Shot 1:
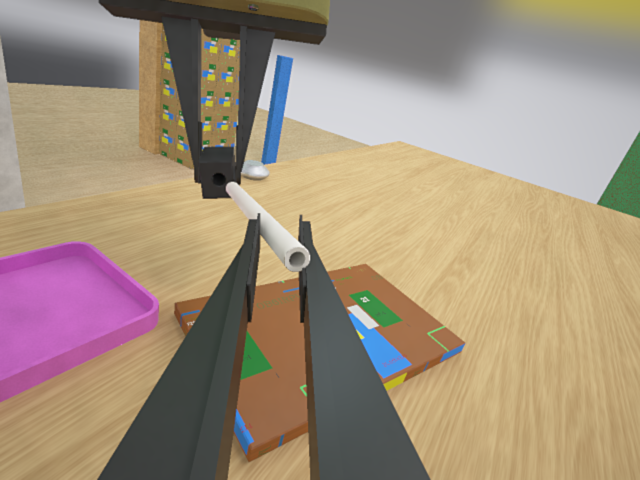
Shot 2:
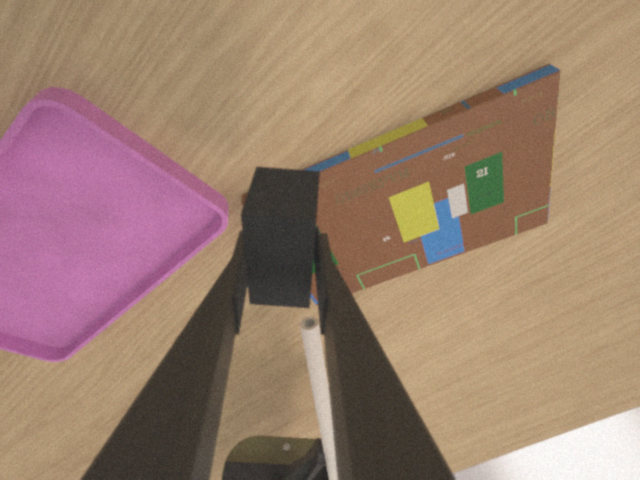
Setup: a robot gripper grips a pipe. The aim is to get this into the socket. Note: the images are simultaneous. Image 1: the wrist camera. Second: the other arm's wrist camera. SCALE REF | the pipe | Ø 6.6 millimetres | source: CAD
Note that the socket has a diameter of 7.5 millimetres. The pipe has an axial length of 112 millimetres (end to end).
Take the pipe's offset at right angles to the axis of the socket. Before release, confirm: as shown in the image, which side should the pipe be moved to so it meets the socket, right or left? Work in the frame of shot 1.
Left
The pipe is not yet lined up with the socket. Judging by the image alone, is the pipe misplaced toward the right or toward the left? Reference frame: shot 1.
Toward the right
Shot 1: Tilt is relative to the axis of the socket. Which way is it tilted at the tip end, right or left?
left
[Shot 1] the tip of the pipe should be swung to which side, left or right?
right
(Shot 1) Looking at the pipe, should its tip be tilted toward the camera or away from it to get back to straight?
toward
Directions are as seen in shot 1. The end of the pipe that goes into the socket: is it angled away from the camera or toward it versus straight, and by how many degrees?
Away from the camera, 12°
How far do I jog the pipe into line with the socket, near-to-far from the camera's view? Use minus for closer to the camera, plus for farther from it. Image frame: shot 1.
+3 mm
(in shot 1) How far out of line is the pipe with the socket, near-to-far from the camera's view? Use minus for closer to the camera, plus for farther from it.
-3 mm
